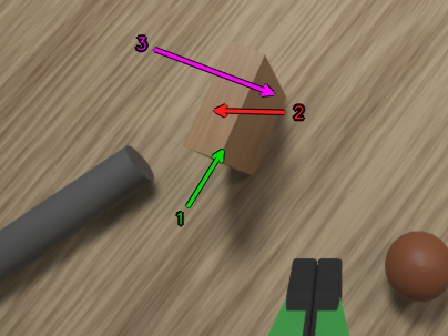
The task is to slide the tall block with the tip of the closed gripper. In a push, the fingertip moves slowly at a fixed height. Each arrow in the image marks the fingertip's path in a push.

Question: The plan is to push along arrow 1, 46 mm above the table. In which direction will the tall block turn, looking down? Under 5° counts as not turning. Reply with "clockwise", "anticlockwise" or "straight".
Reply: straight
